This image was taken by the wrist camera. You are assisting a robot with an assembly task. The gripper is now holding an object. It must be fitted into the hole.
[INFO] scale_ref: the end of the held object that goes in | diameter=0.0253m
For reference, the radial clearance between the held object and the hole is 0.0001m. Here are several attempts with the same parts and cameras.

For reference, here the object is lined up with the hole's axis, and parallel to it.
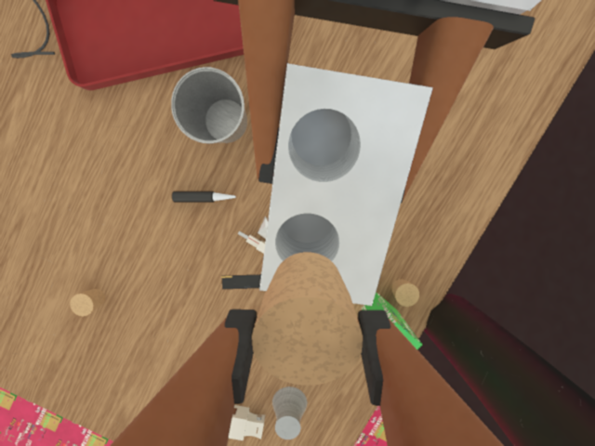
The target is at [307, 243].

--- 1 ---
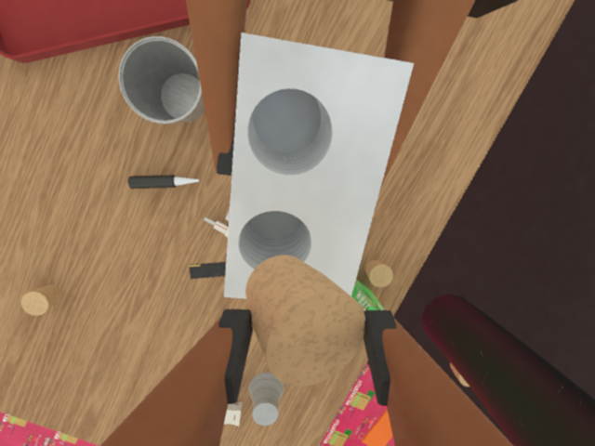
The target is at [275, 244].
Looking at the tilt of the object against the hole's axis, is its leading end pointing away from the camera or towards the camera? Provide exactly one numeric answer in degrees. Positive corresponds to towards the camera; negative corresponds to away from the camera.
-6
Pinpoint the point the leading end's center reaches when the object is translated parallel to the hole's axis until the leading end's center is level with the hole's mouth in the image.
[278, 258]
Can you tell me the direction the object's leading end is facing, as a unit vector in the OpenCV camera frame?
[-0.39, -0.33, 0.86]

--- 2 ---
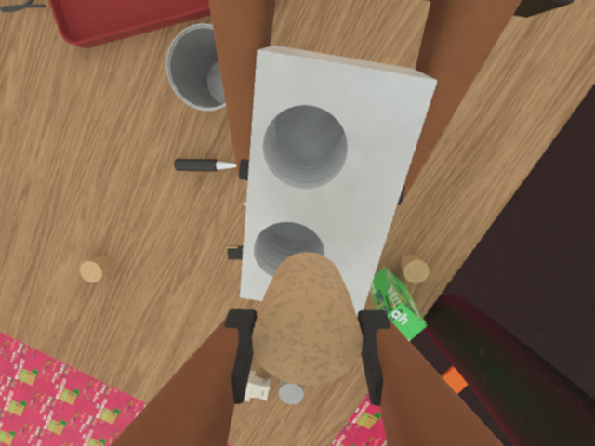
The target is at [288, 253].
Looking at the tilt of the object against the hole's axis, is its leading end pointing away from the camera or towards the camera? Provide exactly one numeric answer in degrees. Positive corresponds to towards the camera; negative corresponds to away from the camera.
-8
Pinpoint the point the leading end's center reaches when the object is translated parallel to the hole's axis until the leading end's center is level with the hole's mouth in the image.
[309, 255]
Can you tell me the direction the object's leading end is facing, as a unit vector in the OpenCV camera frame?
[0.02, -0.39, 0.92]

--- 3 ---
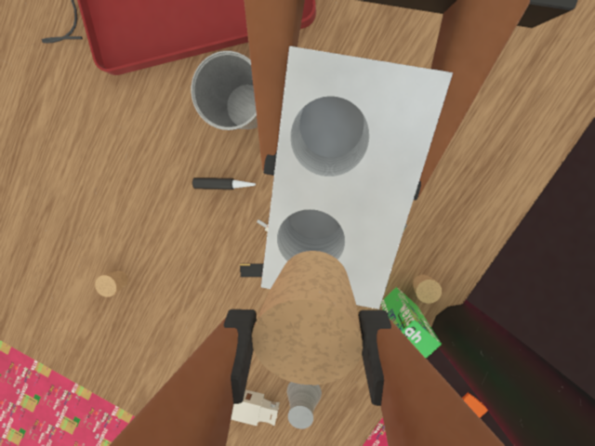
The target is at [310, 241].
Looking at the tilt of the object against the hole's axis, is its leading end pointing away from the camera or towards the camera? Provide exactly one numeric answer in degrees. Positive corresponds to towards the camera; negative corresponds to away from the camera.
0
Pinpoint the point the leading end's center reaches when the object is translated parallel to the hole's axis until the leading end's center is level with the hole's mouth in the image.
[318, 247]
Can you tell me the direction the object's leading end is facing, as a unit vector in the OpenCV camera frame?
[0.10, -0.43, 0.90]

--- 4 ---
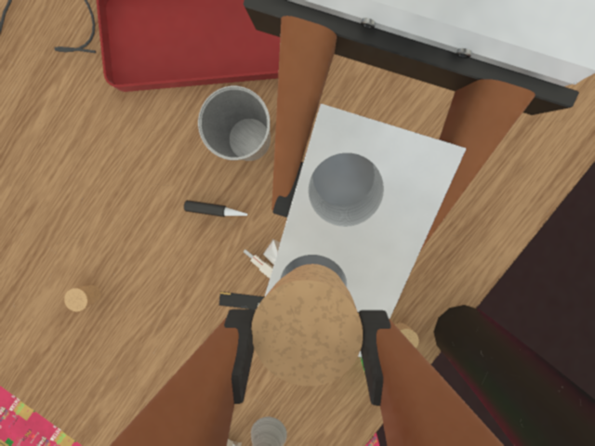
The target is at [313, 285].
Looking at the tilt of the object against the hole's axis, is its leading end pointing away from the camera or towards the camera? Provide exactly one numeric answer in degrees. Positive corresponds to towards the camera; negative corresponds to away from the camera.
-11
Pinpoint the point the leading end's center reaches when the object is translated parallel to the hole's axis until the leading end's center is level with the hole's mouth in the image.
[315, 271]
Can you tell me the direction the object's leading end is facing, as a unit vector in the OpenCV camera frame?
[0.09, -0.14, 0.99]

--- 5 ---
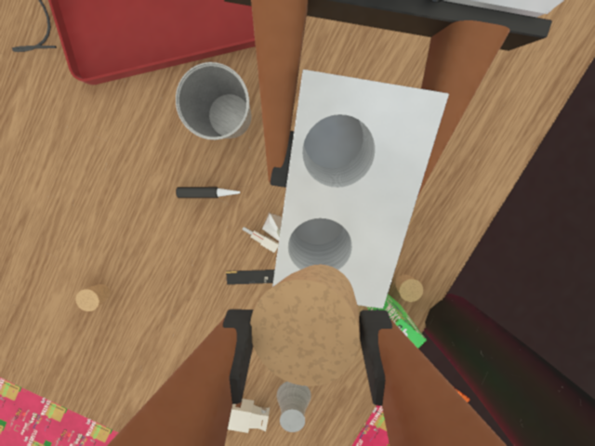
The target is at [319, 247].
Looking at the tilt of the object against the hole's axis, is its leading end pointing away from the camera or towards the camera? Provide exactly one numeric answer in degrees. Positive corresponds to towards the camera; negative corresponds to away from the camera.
-18
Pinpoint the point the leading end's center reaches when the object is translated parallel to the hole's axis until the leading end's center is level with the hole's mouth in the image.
[318, 253]
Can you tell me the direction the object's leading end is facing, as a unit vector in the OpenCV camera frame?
[0.21, -0.13, 0.97]

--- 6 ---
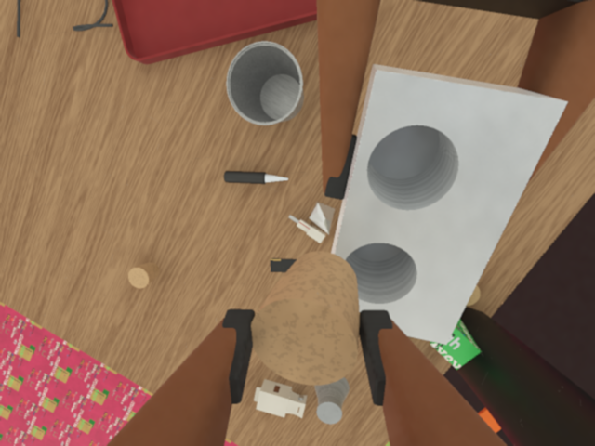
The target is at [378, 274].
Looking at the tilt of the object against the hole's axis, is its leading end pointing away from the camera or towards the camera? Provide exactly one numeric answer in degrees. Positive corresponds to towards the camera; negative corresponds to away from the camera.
-3
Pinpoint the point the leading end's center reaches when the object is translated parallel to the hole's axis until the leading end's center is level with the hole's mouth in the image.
[326, 259]
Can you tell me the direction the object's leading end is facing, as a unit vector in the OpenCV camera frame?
[0.23, -0.42, 0.88]

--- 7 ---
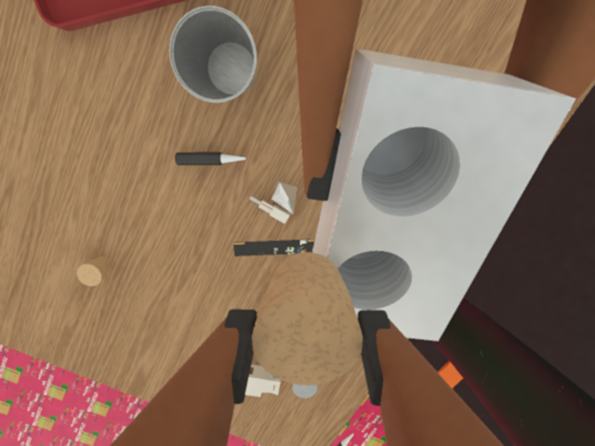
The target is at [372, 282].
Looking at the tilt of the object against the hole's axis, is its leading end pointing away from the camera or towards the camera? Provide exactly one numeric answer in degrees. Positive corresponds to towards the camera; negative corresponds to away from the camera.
-11
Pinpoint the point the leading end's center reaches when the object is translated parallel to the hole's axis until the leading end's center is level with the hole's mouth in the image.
[307, 277]
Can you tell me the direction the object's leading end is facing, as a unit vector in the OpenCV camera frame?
[0.02, -0.39, 0.92]
